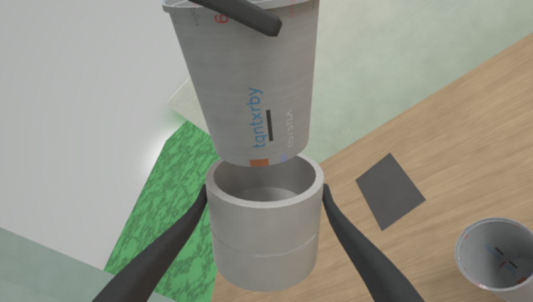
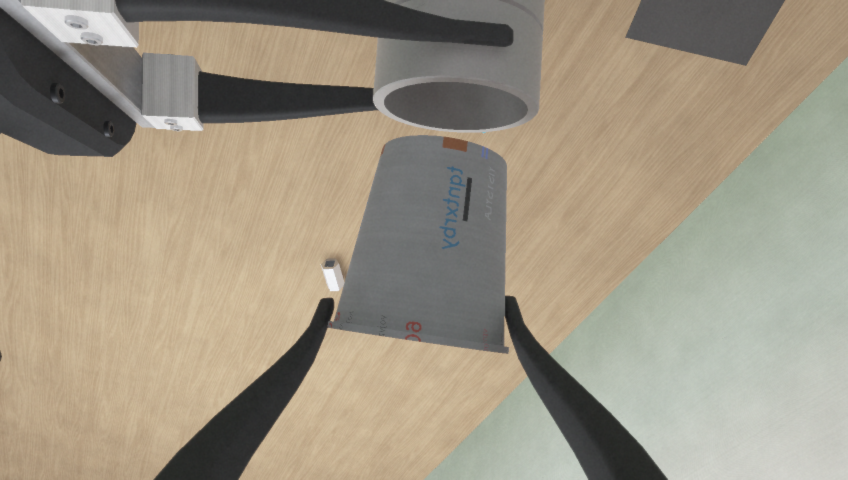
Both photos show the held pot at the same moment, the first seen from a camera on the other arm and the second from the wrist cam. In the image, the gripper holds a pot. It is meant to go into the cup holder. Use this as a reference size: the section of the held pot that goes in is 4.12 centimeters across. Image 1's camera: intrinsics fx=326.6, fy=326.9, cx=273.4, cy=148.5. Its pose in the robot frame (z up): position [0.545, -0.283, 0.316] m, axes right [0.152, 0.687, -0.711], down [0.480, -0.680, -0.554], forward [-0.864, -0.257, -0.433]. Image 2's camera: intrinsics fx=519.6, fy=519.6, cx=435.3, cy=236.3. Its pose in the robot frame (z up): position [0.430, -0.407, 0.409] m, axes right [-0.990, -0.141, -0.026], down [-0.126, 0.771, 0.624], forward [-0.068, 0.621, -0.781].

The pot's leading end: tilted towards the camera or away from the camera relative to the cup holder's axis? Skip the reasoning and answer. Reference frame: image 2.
Away
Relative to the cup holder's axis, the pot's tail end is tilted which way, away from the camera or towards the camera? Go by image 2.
Towards
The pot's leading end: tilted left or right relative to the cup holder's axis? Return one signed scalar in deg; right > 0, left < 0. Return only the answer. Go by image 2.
4.3
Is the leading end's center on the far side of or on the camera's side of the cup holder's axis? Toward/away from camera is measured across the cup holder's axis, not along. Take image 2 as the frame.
Camera's side
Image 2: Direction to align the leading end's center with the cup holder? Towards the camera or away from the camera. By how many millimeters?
1.9 mm away
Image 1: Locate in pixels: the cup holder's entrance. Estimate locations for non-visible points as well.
[264, 172]
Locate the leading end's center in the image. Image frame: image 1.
[261, 139]
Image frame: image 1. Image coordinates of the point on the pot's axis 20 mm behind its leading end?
[256, 97]
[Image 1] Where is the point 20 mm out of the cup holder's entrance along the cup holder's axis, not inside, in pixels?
[264, 133]
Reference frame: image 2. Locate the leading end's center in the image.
[444, 160]
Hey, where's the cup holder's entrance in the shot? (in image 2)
[455, 109]
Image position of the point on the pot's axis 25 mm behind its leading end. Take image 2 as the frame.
[433, 234]
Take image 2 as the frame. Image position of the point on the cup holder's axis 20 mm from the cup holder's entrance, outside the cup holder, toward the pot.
[451, 167]
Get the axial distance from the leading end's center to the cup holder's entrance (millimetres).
18.1
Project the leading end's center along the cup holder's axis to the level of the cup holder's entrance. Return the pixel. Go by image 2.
[447, 106]
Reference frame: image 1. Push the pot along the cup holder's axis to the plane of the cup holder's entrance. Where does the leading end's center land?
[262, 175]
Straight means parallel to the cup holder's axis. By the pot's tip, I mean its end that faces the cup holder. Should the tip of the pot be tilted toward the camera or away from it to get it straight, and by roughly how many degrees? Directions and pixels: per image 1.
Toward the camera, 5.5°
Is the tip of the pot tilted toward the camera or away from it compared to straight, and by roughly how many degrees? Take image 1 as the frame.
Away from the camera, 5.5°
